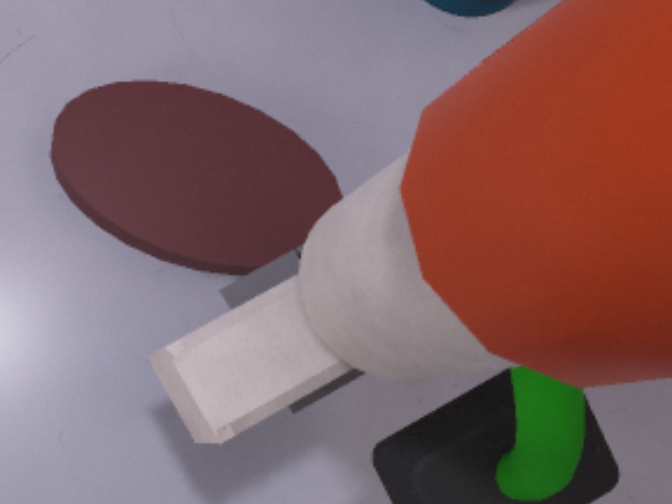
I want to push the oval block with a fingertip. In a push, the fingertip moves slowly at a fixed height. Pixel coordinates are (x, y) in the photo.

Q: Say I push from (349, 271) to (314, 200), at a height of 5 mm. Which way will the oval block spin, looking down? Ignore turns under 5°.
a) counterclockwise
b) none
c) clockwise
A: a
